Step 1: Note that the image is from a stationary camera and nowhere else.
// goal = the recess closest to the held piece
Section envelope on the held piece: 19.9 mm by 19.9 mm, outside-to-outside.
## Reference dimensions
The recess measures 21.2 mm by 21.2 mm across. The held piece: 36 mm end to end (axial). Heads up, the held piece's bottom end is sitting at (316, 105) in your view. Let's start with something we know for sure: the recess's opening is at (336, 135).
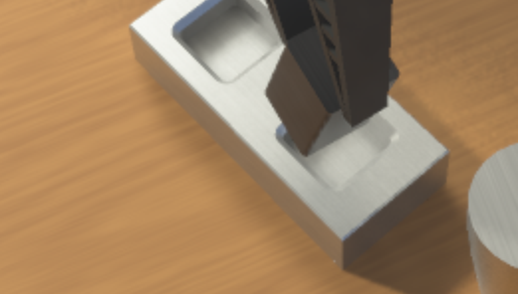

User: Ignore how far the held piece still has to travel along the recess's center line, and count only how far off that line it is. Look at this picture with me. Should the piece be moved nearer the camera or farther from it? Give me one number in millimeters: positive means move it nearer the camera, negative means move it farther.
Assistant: -4.5 mm
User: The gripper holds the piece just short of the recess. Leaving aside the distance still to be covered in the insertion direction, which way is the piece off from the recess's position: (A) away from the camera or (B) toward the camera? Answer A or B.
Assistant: B
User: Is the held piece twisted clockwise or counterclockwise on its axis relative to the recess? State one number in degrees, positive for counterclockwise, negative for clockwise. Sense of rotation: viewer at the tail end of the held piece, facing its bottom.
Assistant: -10
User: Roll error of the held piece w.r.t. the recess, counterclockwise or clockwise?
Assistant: Clockwise
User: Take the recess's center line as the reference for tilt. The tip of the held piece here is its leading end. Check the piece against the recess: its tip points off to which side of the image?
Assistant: Left
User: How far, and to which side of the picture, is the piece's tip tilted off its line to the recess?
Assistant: 10° to the left
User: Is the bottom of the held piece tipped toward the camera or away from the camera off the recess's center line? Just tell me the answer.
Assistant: Away
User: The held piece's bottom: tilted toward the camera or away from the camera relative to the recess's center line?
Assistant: Away
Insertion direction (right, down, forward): [0.05, 0.53, 0.85]
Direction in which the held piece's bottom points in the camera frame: [-0.13, 0.35, 0.93]
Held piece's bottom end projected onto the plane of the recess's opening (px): (318, 151)
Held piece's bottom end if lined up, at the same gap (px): (336, 89)
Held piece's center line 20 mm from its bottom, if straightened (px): (315, 65)
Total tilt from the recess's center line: 15°
